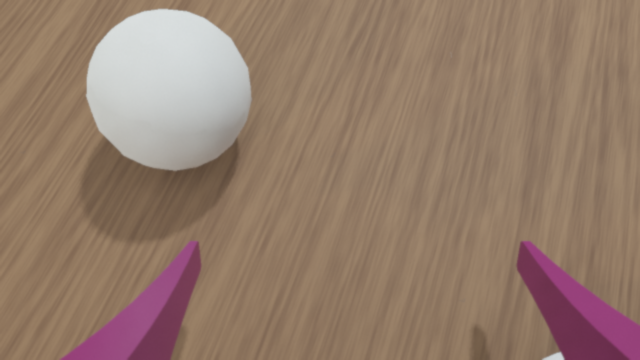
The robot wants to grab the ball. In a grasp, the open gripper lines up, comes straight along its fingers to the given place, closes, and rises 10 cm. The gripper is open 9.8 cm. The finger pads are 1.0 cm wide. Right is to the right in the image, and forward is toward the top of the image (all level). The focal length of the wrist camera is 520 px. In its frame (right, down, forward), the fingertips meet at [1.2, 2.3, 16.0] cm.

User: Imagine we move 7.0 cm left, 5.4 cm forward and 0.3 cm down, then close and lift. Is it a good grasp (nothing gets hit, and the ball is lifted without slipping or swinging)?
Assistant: Yes.

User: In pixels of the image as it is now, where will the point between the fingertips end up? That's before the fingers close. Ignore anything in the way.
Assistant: [160, 112]
